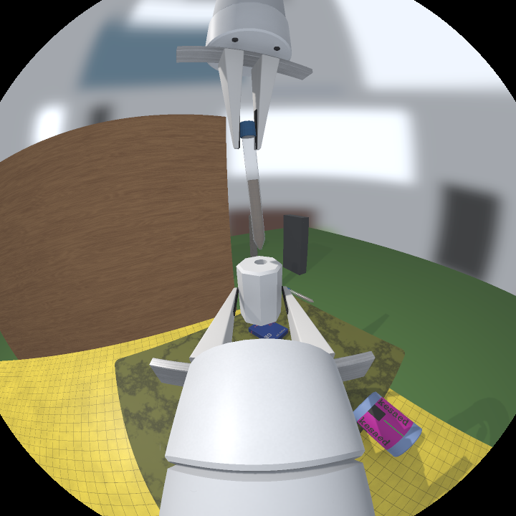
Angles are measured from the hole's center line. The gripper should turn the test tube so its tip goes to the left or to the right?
So the tip goes to the left.
